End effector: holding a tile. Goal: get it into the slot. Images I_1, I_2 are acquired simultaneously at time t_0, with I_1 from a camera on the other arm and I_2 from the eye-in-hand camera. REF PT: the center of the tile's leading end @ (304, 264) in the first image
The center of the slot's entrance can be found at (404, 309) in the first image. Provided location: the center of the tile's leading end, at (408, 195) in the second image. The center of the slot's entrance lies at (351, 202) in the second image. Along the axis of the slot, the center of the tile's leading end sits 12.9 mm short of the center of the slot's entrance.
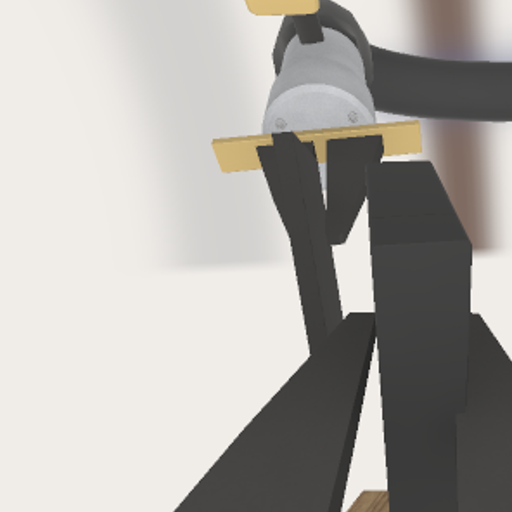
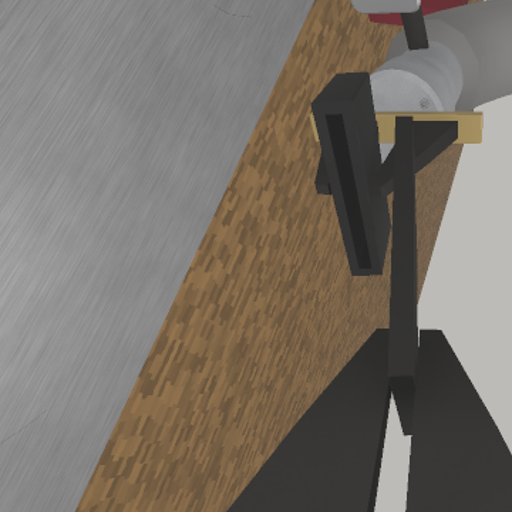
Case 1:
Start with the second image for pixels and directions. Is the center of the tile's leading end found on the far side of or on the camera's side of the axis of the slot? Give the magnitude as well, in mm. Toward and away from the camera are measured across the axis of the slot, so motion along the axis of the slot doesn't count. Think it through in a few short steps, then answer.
The second image: leading end at (408, 195), slot at (351, 202)
The first image: leading end at (304, 264), slot at (404, 309)
Let g be the gap along the axis, d the offset away from the second image's camera, and s the offset to the right in the second image
s ≈ 20.1 mm
In the second image it looks -9.8 mm out along the axis: 0.5 g + 0.86 d - 0.1 s = -9.8
In the first image it looks 16.1 mm out along the axis: 0.54 g - 0.81 d - 0.22 s = 16.1
Solving: g = 13.0 mm, d = -16.6 mm
So: 16.6 mm to the camera's side
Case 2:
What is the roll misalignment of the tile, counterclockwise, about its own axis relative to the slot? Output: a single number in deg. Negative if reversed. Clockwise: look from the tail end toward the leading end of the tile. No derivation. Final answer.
-4
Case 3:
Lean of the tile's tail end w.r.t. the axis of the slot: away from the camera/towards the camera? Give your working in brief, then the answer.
If it were straight, the tile would be seen about 27° from end-on
It's seen about 47° from end-on
Its tail end leans 47 - 27 = 20° away from the camera, so its leading end points towards the camera
So: Away
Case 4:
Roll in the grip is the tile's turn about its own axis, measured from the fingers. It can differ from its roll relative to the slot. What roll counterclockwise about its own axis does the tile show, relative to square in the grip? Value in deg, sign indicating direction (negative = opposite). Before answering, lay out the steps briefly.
Across its leading end, its midline runs from (401, 195) to (415, 195)
Square in the fingers, that would run from (401, 195) to (415, 195)
So it's rolled about 0°
So: 0
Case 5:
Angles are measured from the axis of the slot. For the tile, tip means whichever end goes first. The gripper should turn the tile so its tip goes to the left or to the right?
So the tip goes to the right.
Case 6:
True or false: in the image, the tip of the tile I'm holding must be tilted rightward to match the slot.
True
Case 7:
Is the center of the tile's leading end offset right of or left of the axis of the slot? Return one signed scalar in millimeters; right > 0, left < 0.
20.1
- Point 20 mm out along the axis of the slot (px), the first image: (398, 273)
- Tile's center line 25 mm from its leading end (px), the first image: (313, 255)
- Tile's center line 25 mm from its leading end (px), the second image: (408, 251)
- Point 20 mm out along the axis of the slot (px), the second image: (342, 228)
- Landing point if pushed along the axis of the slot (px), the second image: (410, 180)
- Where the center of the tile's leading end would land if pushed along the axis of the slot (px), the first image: (299, 288)
